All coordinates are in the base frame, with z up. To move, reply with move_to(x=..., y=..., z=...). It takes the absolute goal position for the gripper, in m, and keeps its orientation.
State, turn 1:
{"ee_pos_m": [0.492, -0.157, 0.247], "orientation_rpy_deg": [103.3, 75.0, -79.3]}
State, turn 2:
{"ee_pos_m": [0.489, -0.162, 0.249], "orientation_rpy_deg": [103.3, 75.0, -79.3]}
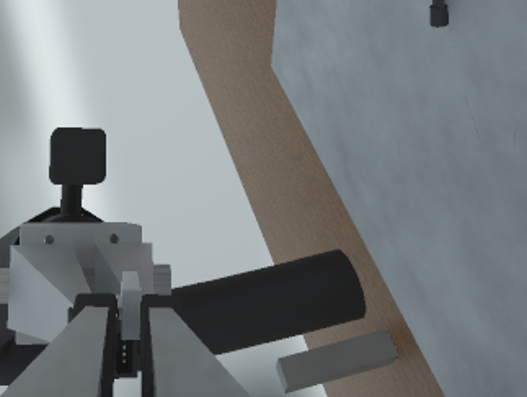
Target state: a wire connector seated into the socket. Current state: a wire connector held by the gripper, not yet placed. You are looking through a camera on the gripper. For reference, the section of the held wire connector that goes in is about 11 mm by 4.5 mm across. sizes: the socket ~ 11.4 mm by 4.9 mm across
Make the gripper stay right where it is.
move_to(x=0.489, y=-0.162, z=0.249)
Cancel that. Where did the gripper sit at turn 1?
[0.492, -0.157, 0.247]
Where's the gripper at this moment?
[0.489, -0.162, 0.249]
